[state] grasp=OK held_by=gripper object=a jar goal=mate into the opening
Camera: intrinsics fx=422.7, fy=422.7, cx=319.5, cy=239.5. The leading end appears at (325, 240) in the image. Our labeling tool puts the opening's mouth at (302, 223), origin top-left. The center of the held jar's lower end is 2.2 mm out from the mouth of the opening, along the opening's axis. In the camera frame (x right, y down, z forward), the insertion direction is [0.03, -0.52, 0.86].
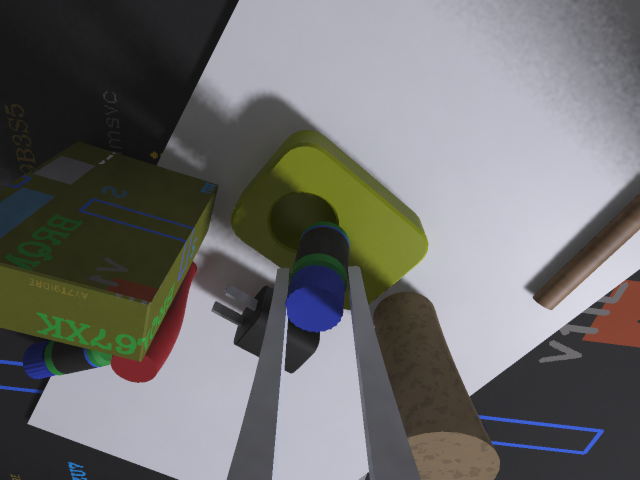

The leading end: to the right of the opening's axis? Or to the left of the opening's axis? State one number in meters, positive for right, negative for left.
0.0097
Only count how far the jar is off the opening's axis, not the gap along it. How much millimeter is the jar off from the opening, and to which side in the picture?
9.7 mm to the right
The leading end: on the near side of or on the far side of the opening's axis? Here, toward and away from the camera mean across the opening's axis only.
far side
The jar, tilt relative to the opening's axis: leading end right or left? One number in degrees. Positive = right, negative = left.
4.0
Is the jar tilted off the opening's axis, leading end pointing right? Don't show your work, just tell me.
yes
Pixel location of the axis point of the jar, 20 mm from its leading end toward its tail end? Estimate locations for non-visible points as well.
(320, 268)
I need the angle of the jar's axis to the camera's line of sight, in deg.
31.4
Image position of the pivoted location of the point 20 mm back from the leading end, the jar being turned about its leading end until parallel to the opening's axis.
(324, 268)
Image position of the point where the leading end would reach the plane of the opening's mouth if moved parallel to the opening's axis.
(325, 238)
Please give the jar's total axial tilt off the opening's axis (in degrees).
4.0
